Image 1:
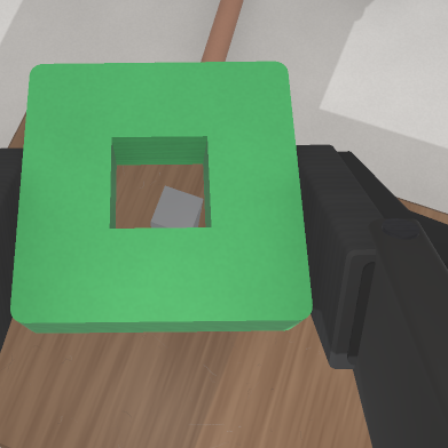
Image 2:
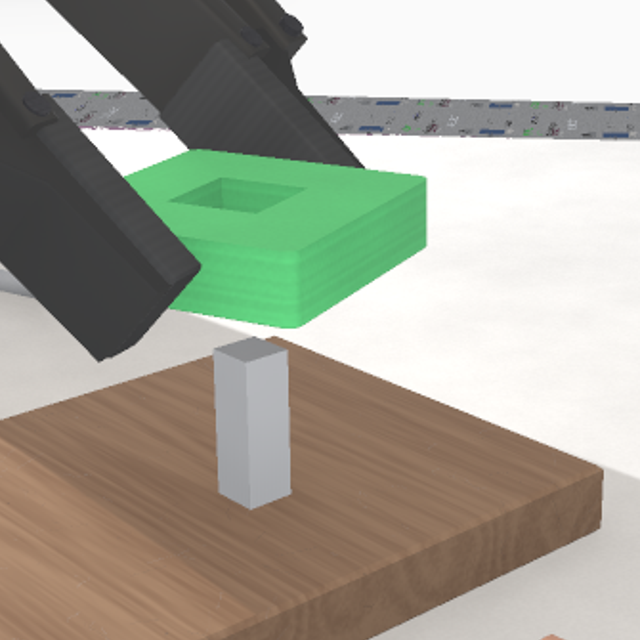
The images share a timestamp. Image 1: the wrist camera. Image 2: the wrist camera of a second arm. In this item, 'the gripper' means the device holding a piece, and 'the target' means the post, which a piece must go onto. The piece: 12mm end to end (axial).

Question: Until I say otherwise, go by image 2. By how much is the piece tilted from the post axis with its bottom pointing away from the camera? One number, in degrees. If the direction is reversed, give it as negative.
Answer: 0
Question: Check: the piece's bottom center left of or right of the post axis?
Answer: left
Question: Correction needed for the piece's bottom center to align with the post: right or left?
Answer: right
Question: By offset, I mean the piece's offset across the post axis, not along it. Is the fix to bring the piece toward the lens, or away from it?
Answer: Toward the lens, 5 mm.
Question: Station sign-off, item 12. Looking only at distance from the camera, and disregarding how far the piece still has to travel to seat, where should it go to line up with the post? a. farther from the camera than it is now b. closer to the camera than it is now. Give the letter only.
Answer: b
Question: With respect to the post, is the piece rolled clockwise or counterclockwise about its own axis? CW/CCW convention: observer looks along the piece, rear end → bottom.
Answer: counterclockwise
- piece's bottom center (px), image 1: [160, 205]
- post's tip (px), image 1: [177, 210]
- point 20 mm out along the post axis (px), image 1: [179, 172]
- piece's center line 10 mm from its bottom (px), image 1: [160, 185]
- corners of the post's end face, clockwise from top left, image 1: [164, 185], [203, 198], [189, 235], [150, 221]
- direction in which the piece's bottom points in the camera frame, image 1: [0.01, 0.36, 0.93]
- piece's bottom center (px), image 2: [240, 265]
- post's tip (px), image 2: [250, 349]
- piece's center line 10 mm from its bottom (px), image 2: [238, 206]
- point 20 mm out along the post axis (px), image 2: [246, 232]
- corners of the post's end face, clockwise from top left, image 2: [213, 348], [254, 336], [287, 349], [245, 362]
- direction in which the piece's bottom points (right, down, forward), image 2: [0.01, 0.94, 0.33]
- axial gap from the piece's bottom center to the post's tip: 13 mm
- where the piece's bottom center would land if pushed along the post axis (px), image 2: [242, 339]
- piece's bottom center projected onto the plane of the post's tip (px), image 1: [160, 226]
